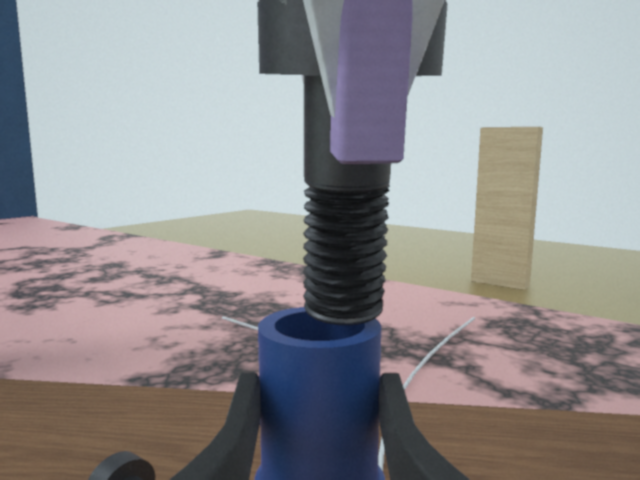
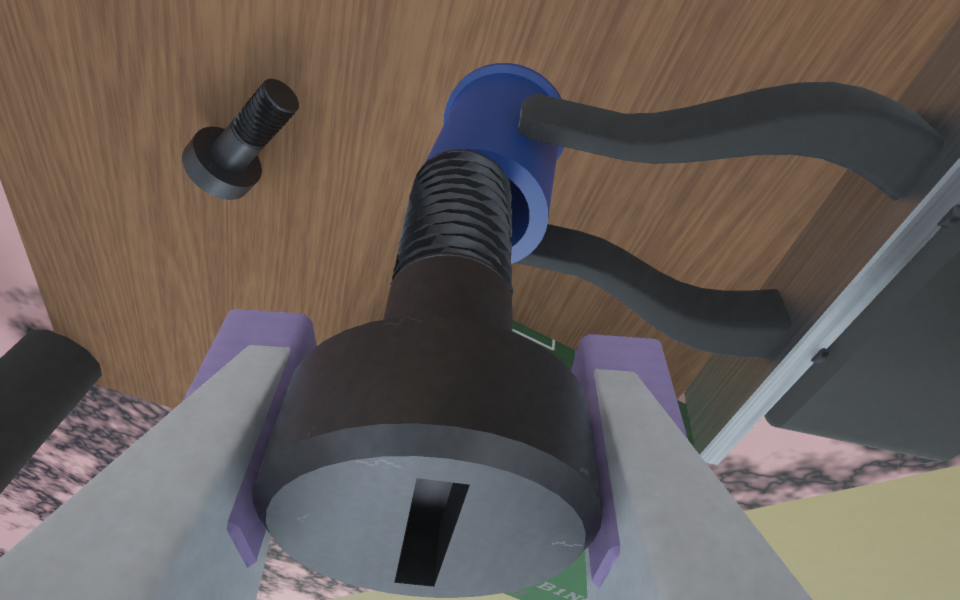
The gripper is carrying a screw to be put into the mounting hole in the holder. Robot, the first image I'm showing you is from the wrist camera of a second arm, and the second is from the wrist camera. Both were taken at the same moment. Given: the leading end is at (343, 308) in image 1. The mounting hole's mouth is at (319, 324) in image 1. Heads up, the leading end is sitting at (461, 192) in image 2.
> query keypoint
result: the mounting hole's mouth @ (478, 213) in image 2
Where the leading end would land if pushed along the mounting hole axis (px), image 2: (464, 185)

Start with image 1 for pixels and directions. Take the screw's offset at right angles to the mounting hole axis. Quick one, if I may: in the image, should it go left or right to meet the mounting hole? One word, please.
left

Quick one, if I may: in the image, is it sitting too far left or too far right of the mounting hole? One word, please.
right
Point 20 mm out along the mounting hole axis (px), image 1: (319, 220)
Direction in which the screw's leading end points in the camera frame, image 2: [0.03, -0.68, 0.73]

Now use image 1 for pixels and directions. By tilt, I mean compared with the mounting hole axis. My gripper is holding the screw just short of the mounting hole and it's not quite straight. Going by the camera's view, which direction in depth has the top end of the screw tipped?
Toward the camera
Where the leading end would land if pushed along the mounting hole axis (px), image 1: (343, 318)

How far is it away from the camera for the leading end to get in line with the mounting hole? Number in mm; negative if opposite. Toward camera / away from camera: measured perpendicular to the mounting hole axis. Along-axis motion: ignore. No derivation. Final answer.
-3.4

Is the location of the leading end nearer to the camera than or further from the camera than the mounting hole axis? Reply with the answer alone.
Further
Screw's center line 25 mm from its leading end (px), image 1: (346, 182)
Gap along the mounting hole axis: 2.2 mm
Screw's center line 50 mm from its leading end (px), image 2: (432, 480)
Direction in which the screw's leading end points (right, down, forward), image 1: [-0.01, 0.95, 0.33]

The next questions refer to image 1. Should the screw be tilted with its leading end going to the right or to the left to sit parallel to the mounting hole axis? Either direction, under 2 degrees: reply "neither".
neither

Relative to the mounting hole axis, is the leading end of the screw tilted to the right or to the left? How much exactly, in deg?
Left, 1 degree
